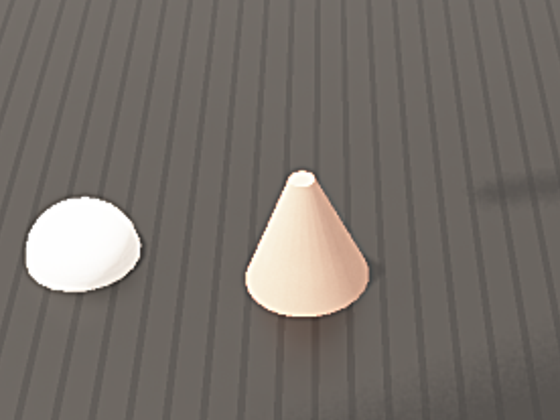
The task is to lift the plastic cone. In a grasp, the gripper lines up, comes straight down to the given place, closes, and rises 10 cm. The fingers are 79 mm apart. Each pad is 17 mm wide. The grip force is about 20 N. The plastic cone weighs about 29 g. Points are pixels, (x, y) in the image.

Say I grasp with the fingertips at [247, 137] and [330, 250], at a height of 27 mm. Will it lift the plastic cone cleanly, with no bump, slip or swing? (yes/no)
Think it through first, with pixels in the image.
Way in: clear.
The fingers overlap it by 19 mm from their tips.
Width at the pads: 24 mm
Once gripped, the pads press on it about 20° from head-on.
Weight: about 29 g
Center of mass: [305, 247], 1 mm horizontally from the middle of where it's gripped
The pads can hold that.
Answer: yes
